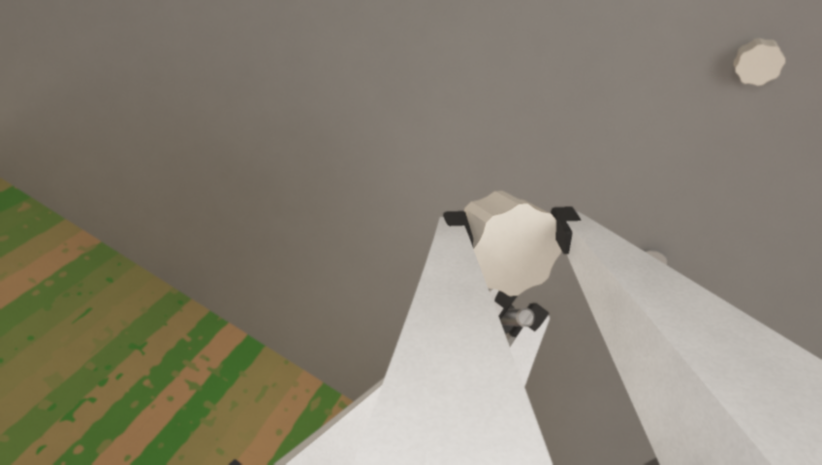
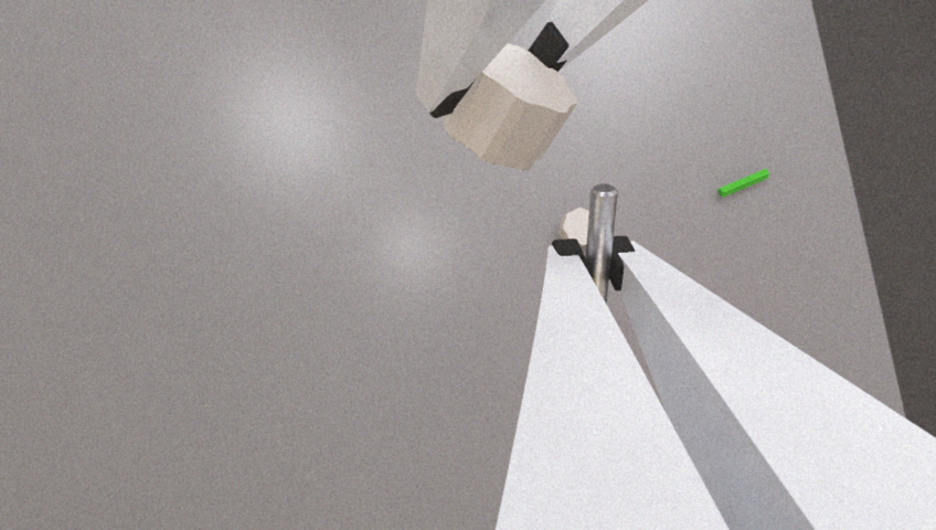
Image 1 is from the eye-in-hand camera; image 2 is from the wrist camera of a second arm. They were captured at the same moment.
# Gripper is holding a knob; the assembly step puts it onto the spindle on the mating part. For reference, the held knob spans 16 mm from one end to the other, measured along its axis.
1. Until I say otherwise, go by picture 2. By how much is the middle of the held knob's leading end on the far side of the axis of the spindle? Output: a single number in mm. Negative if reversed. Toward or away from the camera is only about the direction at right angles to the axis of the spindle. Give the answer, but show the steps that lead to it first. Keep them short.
Picture 2: leading end at [489, 132], spindle at [604, 188]
Picture 1: leading end at [494, 233], spindle at [525, 317]
Let g be the gap along the axis, d the offset away from picture 2's camera, and s the offset to the right in picture 2
s ≈ -26.3 mm
In picture 2 it looks 11.4 mm out along the axis: 0.92 g + 0.4 d + 0.04 s = 11.4
In picture 1 it looks -25.5 mm across the axis (down is positive): -0.68 d + 0.73 s = -25.5
Solving: g = 9.5 mm, d = 9.3 mm
=> +9.3
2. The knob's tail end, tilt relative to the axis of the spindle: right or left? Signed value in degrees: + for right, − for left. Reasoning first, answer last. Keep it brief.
Leading end at [489, 132]
10 mm back along its center line: [510, 96]
If it were straight, that would be at [488, 88]
The difference has a component of 21.8 px right
At about 4.46 px/mm, that's 21.8 / 4.46 = 4.9 mm
Its tail end leans asin(4.9 / 10) = 29° that way, so its leading end points left
=> +29
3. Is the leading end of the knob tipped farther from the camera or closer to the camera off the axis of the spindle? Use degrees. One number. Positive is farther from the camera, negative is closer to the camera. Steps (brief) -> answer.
If it were straight, the knob would be seen about 72° from end-on
It's seen about 64° from end-on
Its tail end leans 72 - 64 = 8° closer to the camera, so its leading end points farther from the camera
=> +8
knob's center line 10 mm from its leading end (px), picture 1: [508, 244]
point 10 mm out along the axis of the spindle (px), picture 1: [534, 317]
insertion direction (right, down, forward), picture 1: [-0.03, 0.16, 0.99]
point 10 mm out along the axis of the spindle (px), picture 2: [608, 144]
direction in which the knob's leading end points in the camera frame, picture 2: [-0.43, 0.66, 0.62]
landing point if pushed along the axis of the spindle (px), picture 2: [490, 171]
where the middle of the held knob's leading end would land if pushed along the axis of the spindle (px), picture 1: [488, 238]
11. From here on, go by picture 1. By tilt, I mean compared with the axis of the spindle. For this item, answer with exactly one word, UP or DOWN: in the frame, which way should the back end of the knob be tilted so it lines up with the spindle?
UP
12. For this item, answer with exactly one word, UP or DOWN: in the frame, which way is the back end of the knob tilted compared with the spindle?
DOWN
